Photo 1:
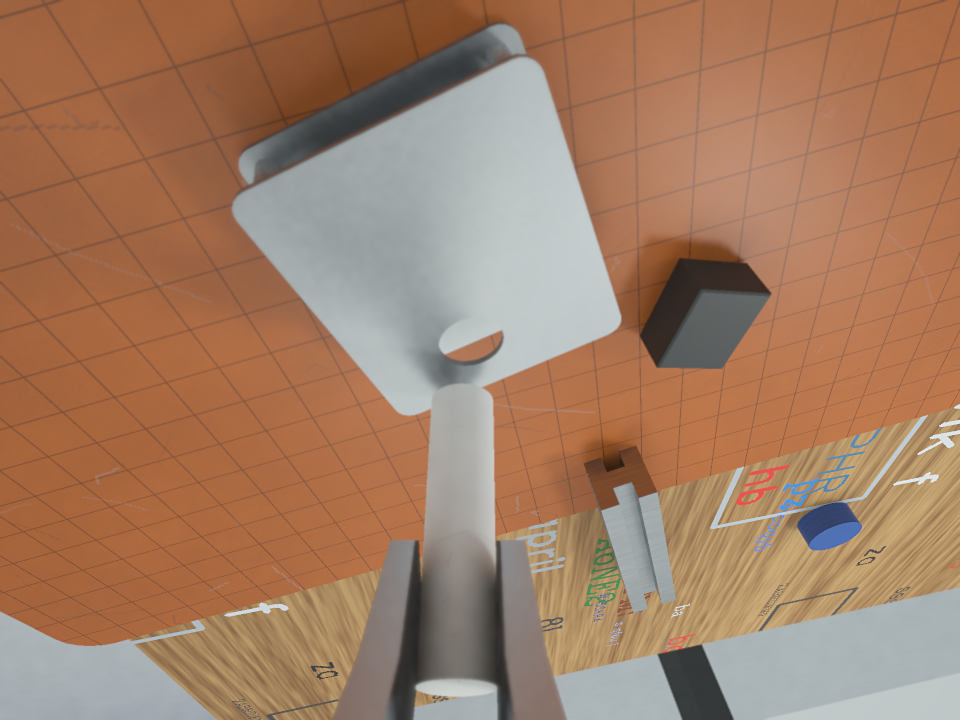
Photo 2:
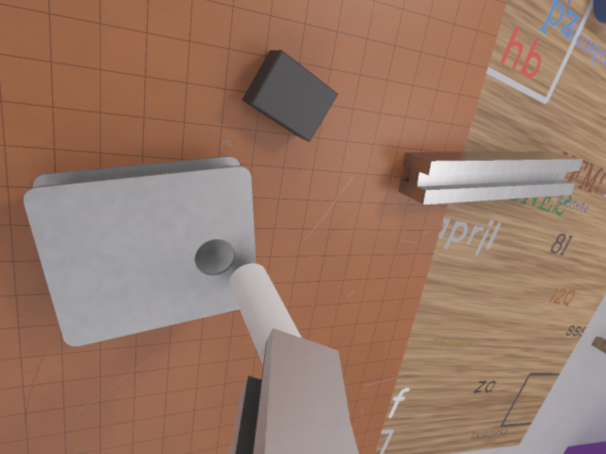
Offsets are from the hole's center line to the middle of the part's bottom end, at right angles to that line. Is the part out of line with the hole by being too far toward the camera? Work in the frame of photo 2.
No

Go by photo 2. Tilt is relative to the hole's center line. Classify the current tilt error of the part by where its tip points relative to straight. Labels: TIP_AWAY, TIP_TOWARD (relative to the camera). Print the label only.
TIP_TOWARD

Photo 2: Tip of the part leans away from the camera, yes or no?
No

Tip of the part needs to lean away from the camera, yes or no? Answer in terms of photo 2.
Yes

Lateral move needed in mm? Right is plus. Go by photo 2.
-8.0 mm

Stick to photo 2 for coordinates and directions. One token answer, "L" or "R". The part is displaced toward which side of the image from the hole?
R
